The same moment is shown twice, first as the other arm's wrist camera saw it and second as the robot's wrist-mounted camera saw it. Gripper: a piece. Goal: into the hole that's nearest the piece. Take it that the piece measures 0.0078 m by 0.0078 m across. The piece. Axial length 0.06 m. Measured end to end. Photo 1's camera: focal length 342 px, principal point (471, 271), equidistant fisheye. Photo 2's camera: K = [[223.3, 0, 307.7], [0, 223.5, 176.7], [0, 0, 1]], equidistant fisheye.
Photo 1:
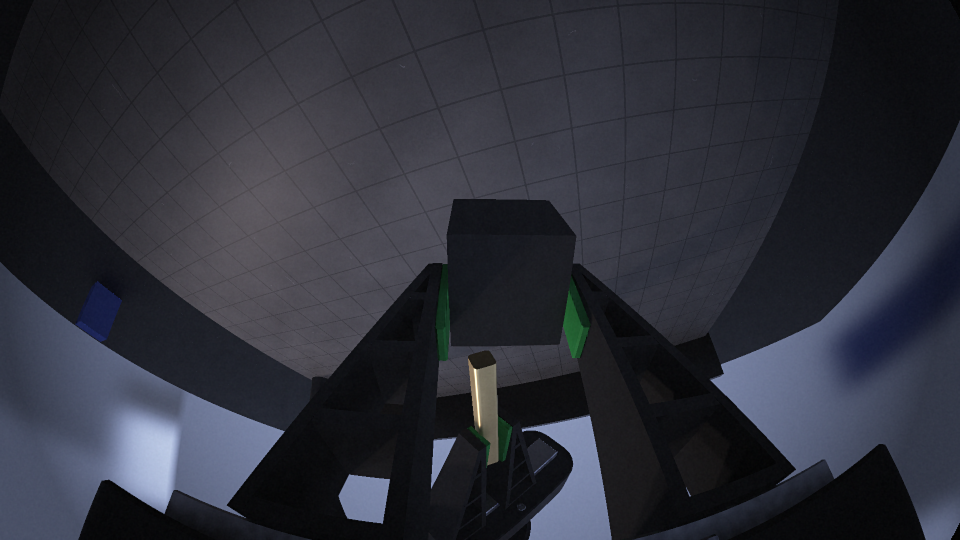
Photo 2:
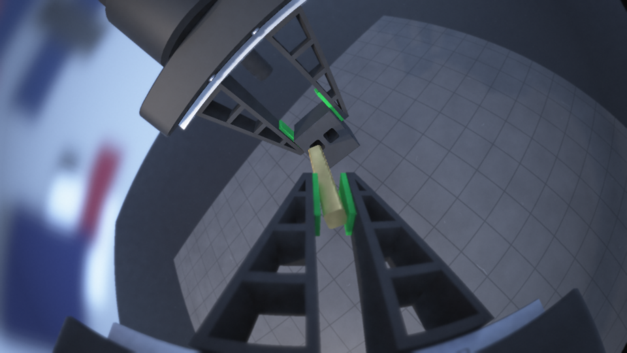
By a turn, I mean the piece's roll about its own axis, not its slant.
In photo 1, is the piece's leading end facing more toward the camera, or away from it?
toward
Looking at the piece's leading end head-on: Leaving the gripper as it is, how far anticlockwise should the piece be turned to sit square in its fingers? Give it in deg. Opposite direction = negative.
22.3
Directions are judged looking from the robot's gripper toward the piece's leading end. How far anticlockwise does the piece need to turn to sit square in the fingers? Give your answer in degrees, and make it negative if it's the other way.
-22.3
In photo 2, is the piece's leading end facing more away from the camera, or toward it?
away
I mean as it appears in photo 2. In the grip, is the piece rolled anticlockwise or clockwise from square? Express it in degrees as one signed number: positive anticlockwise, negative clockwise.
22.3
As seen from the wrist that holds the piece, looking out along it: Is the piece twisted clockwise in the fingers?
no
